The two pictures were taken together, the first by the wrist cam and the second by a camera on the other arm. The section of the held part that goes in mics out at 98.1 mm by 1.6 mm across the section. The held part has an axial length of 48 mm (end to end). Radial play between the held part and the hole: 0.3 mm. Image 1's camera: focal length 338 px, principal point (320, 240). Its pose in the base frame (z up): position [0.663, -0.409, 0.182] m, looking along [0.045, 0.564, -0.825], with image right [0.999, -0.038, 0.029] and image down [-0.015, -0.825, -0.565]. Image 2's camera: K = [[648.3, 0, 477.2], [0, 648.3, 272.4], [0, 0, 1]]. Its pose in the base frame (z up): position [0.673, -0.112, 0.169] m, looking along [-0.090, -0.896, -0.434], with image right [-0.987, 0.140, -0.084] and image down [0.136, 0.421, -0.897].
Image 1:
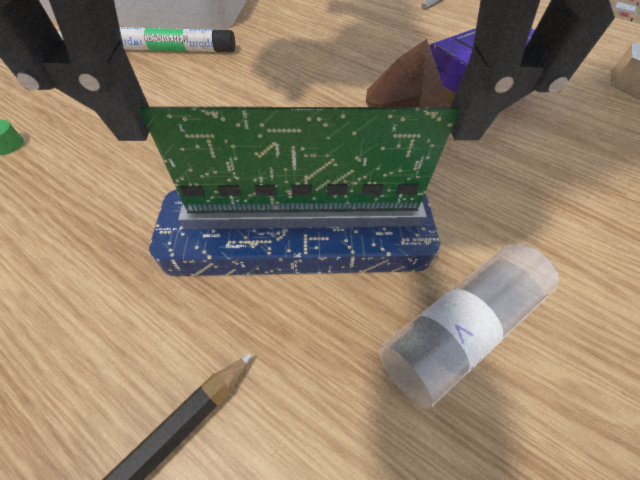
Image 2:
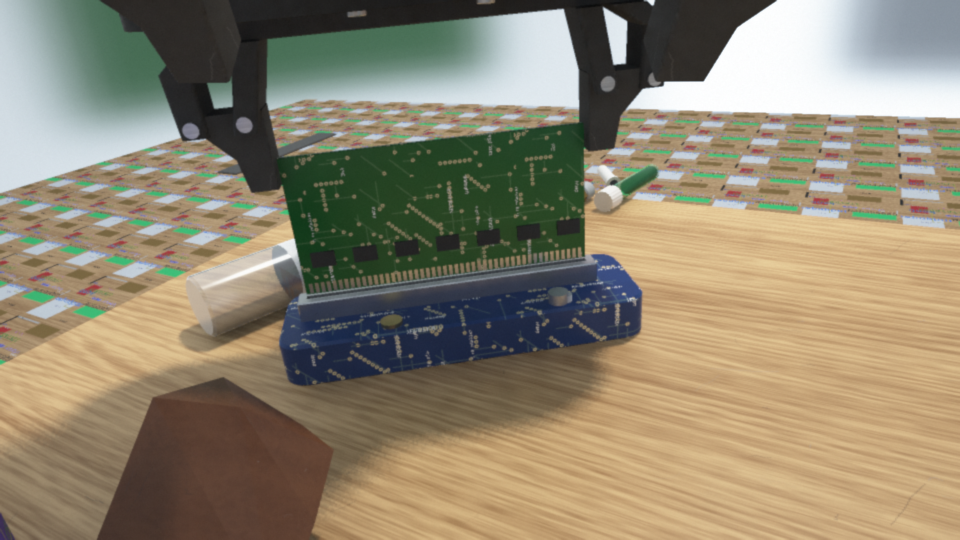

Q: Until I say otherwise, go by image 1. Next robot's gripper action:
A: It's lined up and straight, so push it straight in.
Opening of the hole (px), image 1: (304, 210)
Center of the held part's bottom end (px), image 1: (304, 208)
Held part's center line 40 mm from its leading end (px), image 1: (303, 129)
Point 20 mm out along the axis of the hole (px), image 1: (303, 176)
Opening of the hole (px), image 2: (448, 278)
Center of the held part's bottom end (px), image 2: (448, 274)
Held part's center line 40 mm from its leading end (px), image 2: (435, 163)
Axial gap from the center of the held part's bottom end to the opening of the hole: 1.3 mm
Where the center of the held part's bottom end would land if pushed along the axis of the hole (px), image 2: (448, 278)
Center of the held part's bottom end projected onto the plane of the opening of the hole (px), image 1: (304, 210)
